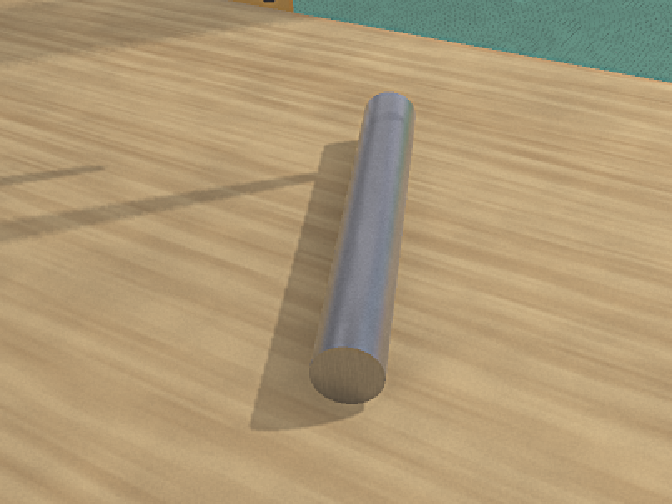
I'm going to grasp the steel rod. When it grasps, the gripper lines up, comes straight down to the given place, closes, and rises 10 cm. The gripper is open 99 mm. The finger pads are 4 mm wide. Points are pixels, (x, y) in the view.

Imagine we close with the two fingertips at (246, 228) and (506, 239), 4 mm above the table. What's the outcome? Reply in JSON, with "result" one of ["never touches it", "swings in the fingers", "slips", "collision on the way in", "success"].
{"result": "success"}
